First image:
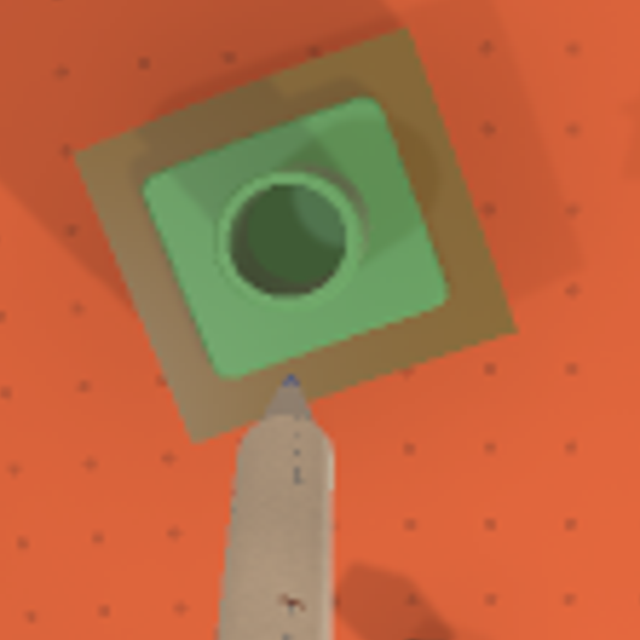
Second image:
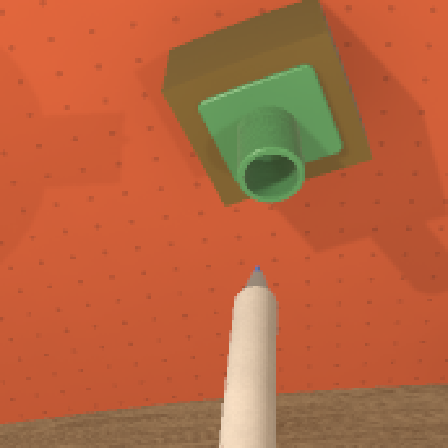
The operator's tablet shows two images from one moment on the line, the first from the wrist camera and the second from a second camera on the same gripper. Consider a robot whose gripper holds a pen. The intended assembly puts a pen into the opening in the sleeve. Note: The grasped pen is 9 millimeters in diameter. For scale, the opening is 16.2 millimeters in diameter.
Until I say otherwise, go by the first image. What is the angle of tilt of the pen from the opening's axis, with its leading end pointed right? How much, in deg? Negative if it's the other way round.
-3

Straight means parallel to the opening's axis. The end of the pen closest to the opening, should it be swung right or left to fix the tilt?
It should be swung right.

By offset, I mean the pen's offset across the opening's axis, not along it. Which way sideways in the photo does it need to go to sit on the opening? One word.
left

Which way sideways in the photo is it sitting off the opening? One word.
right

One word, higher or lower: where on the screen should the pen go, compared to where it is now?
higher

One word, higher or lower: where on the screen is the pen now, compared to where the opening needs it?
lower

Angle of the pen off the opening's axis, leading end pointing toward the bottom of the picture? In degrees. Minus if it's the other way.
-15
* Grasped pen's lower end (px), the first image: (290, 377)
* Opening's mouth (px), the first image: (287, 240)
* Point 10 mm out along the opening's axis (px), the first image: (280, 246)
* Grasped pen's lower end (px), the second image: (258, 267)
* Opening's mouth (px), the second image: (271, 176)
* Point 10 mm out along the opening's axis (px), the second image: (272, 194)
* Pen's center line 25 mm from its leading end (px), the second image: (254, 318)
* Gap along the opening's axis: 56.3 mm
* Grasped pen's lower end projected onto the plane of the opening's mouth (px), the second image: (252, 147)
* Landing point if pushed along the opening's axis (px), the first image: (327, 314)

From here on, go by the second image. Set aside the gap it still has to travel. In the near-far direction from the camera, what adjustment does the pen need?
Move it farther from the camera.

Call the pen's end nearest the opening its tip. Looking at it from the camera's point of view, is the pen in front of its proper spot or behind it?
front

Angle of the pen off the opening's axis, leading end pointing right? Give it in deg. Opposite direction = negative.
+3

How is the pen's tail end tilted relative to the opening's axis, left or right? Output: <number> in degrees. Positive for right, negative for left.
-3
